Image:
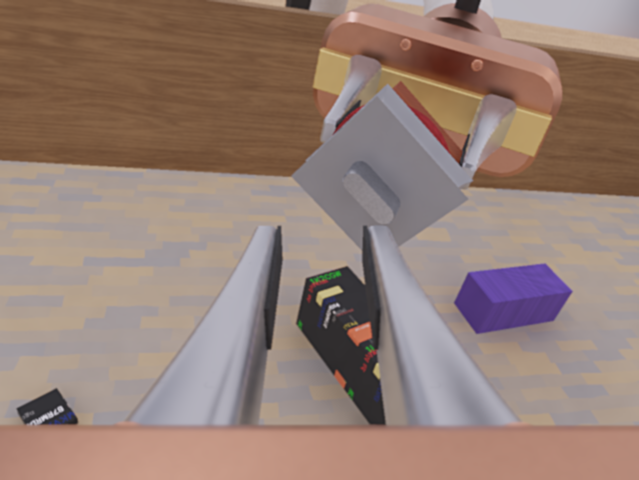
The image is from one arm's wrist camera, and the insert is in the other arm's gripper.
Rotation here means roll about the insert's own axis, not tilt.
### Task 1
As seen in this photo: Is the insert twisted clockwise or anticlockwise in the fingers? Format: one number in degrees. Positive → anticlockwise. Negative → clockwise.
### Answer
-32
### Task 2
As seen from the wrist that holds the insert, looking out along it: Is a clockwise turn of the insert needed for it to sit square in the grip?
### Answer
Yes
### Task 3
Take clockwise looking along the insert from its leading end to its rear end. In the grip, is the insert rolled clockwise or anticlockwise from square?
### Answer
Clockwise
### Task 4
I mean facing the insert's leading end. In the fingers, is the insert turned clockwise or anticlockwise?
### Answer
Clockwise
